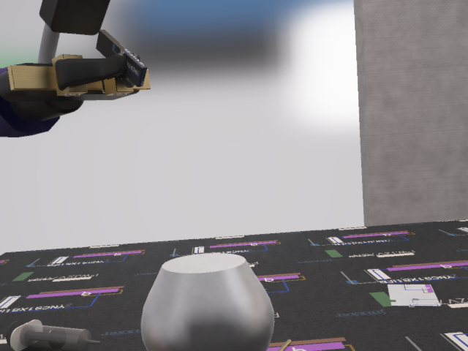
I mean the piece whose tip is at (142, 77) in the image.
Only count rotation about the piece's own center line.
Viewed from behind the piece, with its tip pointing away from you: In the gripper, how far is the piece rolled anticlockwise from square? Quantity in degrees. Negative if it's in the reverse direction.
-6
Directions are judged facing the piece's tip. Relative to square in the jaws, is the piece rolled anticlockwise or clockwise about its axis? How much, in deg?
6° anticlockwise
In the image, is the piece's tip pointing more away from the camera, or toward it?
toward
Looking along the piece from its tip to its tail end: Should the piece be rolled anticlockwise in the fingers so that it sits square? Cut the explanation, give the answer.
no
